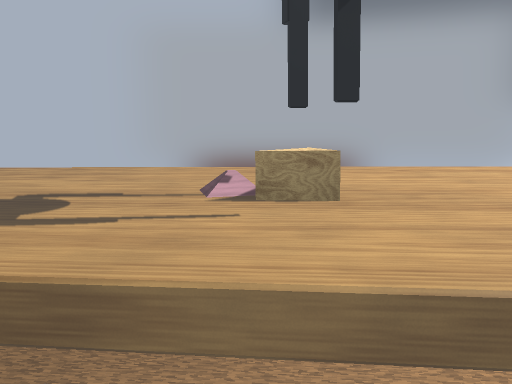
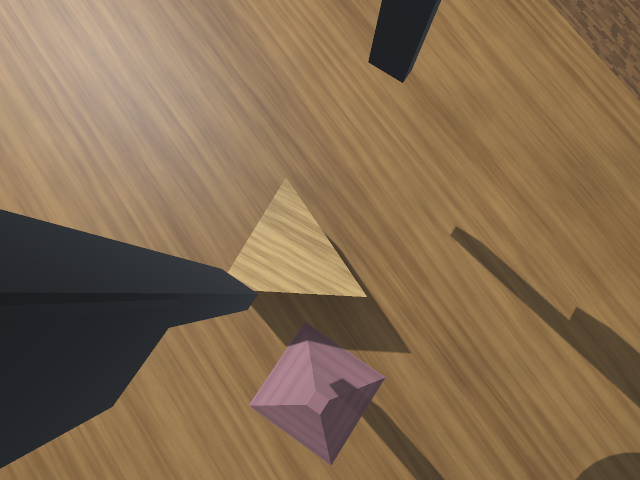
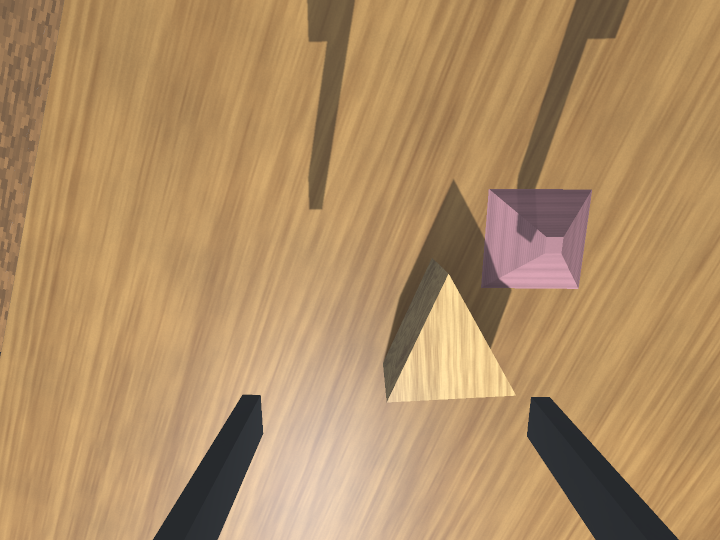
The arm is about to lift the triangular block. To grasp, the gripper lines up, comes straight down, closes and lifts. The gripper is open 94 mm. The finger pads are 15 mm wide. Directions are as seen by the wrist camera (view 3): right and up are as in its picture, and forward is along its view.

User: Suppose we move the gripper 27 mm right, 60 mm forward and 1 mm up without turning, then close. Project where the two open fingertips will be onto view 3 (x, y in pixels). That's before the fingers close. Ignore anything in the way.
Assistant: (344, 365) and (524, 366)

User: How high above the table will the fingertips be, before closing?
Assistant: 13 mm

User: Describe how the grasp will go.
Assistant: It's held firmly, and lifts cleanly.
